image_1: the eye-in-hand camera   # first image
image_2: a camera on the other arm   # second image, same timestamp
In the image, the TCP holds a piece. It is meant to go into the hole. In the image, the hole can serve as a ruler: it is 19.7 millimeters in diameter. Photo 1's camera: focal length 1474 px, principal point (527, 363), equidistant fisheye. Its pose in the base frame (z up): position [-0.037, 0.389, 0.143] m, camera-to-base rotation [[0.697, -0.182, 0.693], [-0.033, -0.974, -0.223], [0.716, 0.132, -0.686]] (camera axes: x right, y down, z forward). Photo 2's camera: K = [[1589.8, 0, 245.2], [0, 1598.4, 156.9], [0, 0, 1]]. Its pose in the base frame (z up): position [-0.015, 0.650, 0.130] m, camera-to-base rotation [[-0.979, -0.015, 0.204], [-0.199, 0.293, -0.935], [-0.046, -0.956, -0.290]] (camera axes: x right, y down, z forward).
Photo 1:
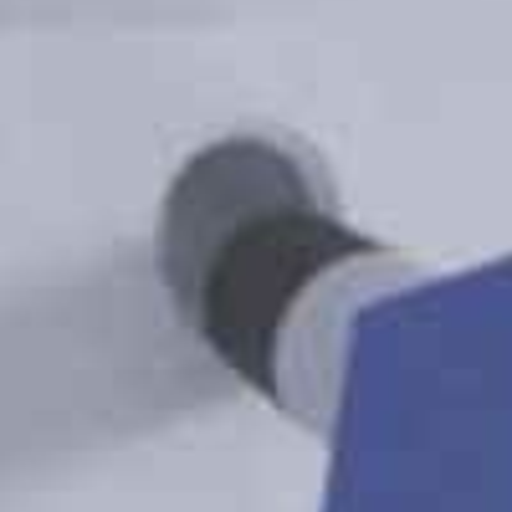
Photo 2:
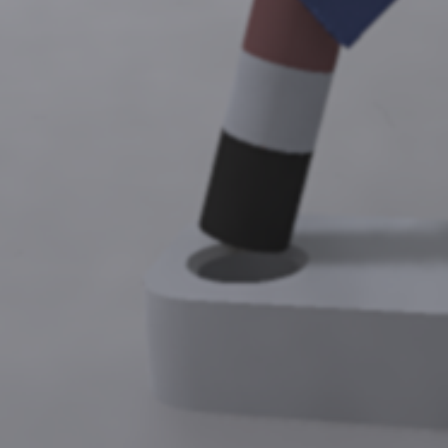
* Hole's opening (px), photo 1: (251, 234)
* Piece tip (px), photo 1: (286, 296)
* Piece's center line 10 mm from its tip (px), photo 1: (325, 322)
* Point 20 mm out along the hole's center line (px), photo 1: (380, 249)
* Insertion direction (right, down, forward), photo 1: [-0.72, -0.13, 0.69]
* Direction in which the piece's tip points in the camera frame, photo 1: [-0.51, -0.28, 0.82]
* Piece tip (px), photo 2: (243, 237)
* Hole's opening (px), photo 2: (247, 261)
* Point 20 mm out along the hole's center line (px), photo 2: (242, 161)
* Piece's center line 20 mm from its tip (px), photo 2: (267, 139)
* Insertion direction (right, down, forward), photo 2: [0.05, 0.96, 0.29]
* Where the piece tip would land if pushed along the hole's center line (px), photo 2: (244, 249)
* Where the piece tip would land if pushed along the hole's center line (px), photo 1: (272, 294)

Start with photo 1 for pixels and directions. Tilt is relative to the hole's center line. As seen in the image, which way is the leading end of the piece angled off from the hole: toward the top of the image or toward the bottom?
top

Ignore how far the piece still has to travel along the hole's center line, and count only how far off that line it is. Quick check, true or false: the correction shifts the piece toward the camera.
True

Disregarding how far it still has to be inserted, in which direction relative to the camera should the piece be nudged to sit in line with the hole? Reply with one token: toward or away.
toward

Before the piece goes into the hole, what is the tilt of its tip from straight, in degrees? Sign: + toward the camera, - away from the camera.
-13.4°

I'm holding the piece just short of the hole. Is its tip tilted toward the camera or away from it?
Away from the camera.

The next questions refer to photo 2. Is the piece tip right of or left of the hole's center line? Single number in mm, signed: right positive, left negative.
-0.6

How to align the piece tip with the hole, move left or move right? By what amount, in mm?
0.6 mm right

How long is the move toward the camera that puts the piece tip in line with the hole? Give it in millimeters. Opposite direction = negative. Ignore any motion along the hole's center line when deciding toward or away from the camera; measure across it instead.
6.7

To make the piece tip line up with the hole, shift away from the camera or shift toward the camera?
Toward
